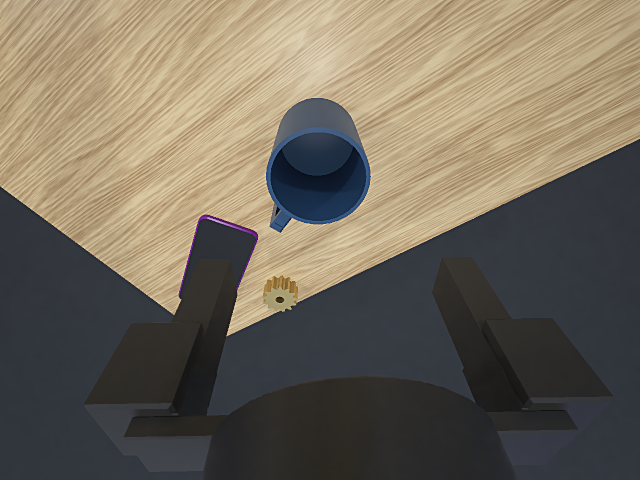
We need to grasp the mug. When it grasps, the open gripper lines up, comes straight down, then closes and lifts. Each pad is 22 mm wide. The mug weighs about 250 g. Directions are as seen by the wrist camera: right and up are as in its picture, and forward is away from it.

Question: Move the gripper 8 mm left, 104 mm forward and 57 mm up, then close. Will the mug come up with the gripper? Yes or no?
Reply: No

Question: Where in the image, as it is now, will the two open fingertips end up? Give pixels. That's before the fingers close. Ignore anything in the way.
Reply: [259, 190] and [380, 190]

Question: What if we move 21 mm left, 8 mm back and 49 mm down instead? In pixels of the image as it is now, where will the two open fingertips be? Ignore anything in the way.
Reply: [182, 389] and [395, 386]

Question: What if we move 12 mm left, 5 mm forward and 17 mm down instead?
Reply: [213, 311] and [408, 309]
